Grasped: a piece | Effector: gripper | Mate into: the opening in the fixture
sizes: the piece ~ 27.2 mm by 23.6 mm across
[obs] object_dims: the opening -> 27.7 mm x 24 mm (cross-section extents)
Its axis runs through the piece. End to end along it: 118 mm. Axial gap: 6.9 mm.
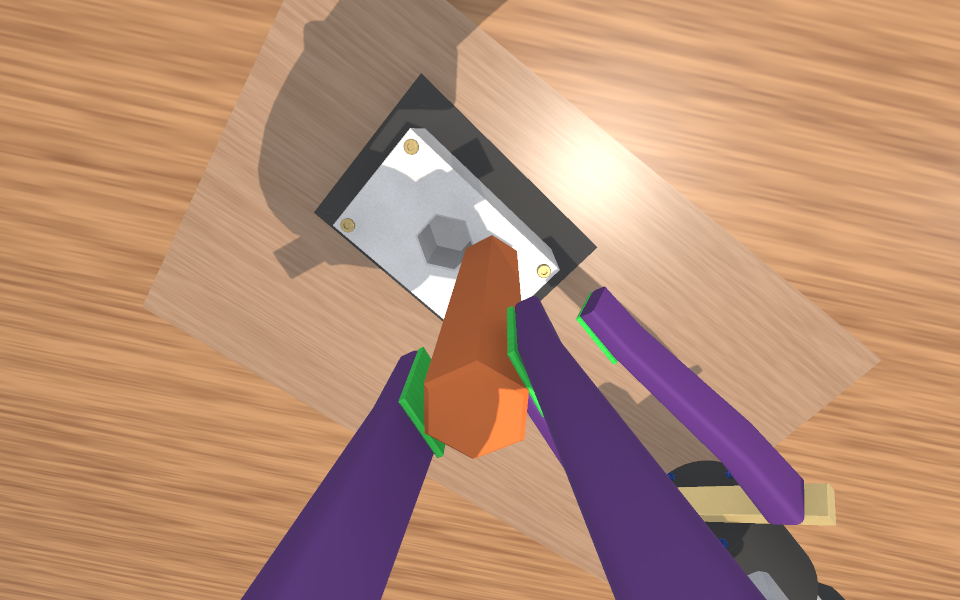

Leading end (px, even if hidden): [490, 262]
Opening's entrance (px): [445, 243]
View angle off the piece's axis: 17 degrees
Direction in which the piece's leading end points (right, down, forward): [0.06, -0.38, 0.92]
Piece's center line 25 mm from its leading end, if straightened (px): [489, 279]
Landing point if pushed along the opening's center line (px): [491, 258]

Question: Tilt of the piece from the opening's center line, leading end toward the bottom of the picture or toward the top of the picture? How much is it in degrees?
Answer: 1 degree up

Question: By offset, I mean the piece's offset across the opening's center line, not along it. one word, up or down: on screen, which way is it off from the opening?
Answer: down

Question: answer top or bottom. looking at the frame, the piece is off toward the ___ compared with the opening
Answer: bottom

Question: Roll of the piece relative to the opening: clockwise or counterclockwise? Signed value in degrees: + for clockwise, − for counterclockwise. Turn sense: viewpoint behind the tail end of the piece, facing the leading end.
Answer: 20

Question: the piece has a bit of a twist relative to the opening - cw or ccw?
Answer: cw
